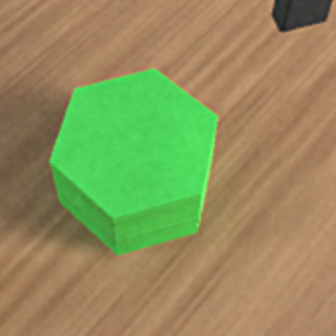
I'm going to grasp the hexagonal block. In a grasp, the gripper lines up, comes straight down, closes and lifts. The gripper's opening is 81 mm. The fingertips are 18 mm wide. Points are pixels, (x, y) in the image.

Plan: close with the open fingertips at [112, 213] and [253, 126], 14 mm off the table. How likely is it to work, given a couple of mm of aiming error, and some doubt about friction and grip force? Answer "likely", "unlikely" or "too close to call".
unlikely
